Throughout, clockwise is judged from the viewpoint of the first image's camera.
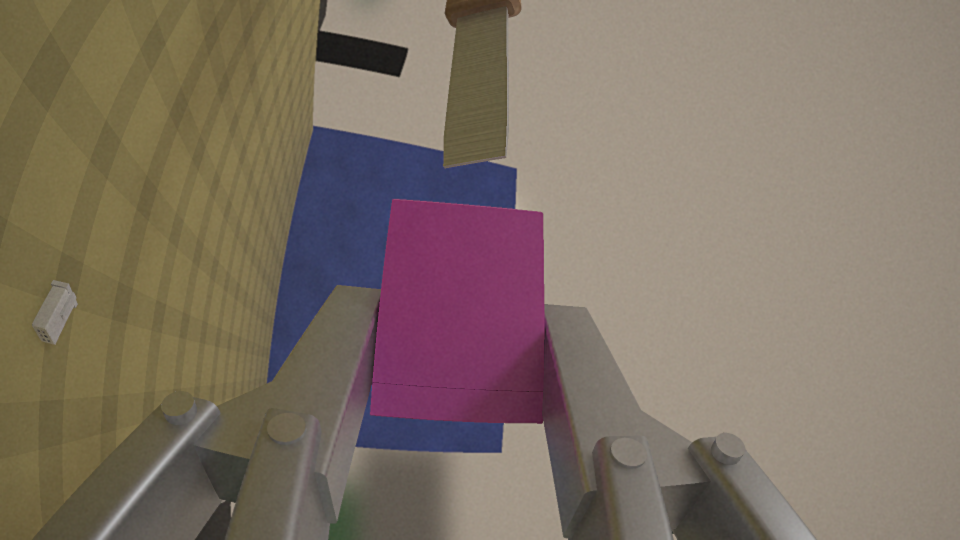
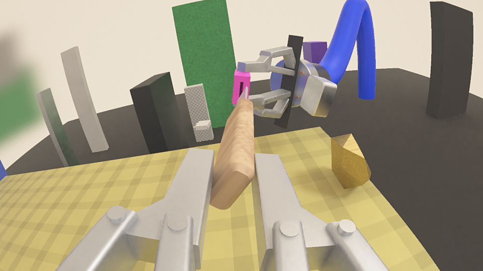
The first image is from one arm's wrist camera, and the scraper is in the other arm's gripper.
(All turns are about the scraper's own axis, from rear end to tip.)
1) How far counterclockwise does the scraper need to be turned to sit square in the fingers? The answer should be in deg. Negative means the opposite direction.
-26
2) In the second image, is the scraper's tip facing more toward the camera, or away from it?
Away
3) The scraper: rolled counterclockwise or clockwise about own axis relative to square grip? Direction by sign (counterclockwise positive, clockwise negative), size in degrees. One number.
+26
